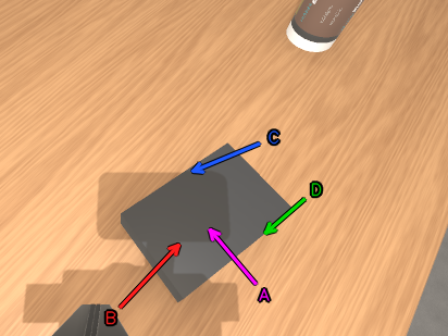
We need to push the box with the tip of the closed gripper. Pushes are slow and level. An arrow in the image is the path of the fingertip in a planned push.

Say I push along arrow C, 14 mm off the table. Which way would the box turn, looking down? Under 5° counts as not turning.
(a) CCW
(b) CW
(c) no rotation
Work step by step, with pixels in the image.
The push goes from (258, 143) to (193, 171).
In the image, it goes mostly left.
The center of mass is at (204, 216).
The push's line passes above the center of mass.
Pushing left, above the center of mass, turns it counterclockwise.
Answer: a
